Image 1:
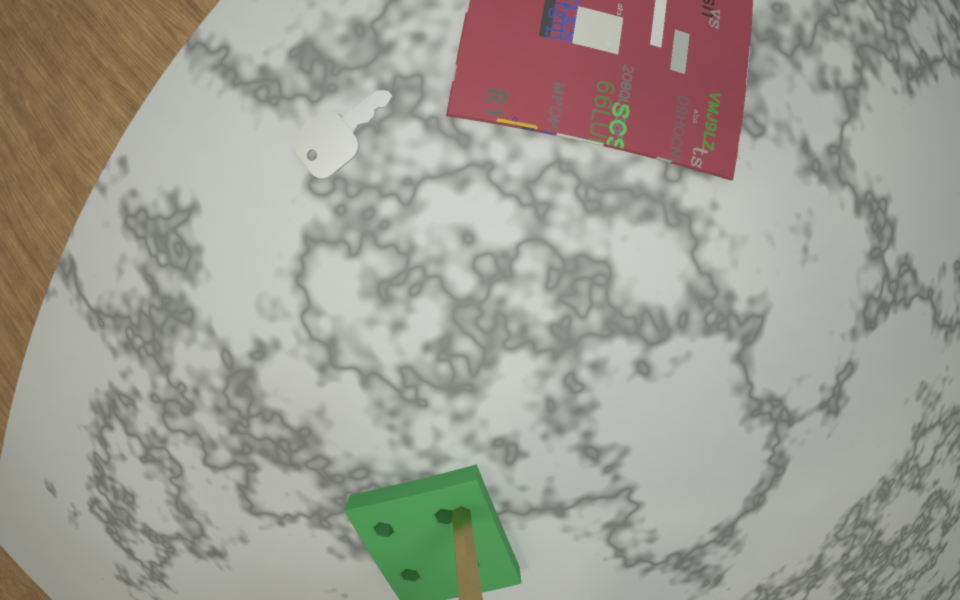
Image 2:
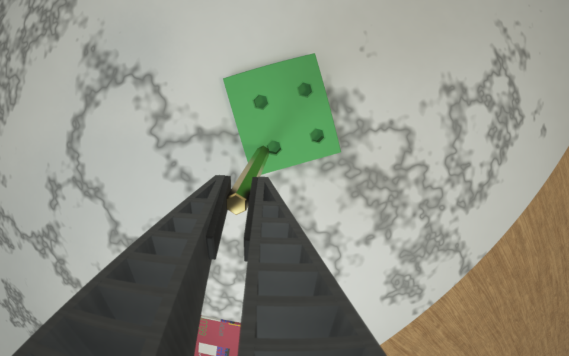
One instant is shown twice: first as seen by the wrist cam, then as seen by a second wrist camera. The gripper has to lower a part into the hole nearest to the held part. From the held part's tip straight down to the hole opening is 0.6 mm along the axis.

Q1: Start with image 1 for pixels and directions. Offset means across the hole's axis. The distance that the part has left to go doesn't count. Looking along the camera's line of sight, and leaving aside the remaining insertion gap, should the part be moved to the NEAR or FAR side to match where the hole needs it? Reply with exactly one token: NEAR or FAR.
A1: FAR
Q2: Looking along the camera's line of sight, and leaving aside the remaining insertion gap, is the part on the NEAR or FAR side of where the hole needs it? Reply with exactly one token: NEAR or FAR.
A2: NEAR
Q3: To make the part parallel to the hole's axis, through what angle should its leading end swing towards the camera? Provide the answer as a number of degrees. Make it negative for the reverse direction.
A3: 5
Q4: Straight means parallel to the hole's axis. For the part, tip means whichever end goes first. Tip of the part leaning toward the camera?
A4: No
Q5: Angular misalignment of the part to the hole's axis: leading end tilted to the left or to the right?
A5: left
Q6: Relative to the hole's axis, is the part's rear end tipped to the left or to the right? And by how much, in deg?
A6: right, 5 degrees
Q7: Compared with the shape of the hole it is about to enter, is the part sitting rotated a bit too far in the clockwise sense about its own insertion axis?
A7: Yes
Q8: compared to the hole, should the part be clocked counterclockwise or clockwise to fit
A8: counterclockwise
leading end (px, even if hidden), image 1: [461, 513]
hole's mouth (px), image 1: [445, 517]
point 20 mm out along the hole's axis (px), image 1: [442, 551]
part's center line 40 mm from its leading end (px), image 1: [468, 579]
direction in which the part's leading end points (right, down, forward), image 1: [-0.09, -0.15, 0.99]
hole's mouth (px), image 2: [274, 147]
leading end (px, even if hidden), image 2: [263, 151]
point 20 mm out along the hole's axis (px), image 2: [274, 152]
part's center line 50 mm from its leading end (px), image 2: [249, 178]
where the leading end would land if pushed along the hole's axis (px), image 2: [263, 151]
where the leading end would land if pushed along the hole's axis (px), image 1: [461, 512]
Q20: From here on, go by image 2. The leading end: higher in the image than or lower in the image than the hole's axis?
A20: lower
